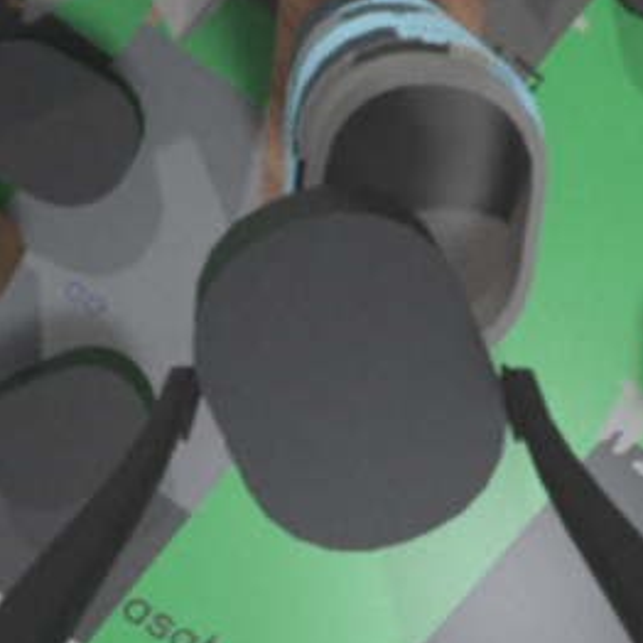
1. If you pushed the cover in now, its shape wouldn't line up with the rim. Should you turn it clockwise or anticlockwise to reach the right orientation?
Turn it clockwise.
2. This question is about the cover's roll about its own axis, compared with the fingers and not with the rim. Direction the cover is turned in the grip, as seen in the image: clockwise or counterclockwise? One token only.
counterclockwise
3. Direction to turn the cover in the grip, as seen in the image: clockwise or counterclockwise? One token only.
clockwise
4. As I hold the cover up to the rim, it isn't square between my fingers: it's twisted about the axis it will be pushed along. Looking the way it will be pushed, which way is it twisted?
Counterclockwise
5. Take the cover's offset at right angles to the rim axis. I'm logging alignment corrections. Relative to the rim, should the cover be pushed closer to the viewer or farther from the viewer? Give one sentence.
It should be pushed closer to the viewer.
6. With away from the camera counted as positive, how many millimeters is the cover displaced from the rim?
16 mm
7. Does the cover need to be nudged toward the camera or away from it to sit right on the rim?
Toward it
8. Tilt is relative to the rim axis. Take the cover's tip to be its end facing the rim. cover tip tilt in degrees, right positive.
-3
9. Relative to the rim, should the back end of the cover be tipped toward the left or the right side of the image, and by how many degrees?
Toward the left side, 3 degrees
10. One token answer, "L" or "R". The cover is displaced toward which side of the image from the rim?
L
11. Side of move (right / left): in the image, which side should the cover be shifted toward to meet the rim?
Right
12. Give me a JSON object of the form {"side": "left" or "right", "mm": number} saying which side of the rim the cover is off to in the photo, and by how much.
{"side": "left", "mm": 17}
